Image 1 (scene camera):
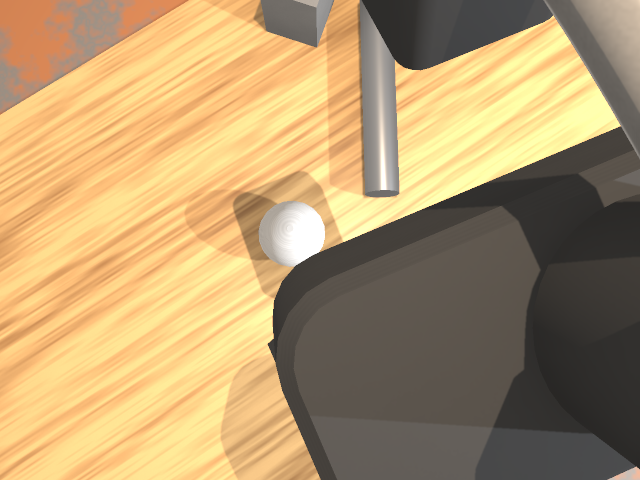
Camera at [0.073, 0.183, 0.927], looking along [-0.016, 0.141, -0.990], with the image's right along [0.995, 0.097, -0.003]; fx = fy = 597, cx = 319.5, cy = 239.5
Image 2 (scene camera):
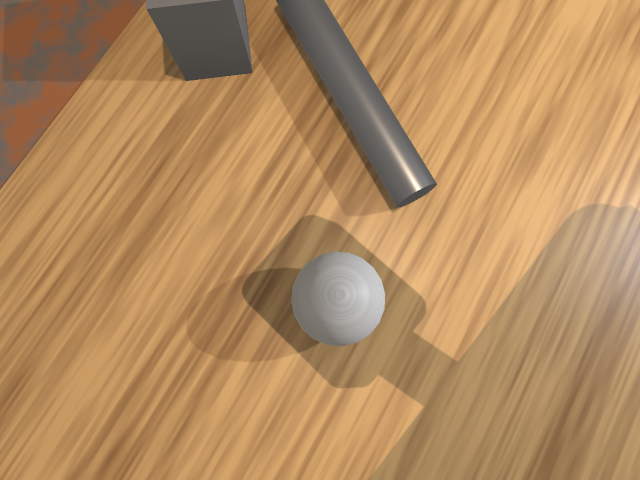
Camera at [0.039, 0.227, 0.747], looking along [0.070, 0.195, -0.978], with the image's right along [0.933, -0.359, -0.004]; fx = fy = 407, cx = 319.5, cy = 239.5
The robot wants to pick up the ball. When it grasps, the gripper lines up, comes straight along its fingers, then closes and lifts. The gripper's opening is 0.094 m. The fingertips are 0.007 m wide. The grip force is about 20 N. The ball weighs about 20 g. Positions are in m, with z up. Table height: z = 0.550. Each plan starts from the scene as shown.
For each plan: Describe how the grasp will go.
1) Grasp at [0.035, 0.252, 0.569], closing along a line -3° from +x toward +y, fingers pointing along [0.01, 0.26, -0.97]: A finger catches its edge, and pushes it aside.
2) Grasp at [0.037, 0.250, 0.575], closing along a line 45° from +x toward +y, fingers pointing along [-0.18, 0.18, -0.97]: It slips out as the fingers close.
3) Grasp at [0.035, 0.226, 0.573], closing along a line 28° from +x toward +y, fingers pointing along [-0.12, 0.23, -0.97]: It's held firmly, and lifts cleanly.
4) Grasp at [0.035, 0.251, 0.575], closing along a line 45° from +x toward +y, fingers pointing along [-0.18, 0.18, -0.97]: It slips out as the fingers close.
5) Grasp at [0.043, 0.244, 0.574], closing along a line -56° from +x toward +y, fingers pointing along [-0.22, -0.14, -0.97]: It's held firmly, and lifts cleanly.
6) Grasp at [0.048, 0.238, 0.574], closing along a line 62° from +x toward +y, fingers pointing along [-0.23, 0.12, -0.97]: It's held firmly, and lifts cleanly.
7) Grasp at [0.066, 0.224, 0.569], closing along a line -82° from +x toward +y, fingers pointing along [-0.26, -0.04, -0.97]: A finger catches its edge, and pushes it aside.
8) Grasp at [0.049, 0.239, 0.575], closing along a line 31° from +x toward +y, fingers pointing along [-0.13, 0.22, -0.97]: It's held firmly, and lifts cleanly.
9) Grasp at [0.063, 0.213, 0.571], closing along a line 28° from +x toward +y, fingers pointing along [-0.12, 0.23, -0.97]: The fingers miss it, and close on air.
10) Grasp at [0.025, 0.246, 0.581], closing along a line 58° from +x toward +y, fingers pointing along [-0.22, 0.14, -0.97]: The fingers miss it, and close on air.
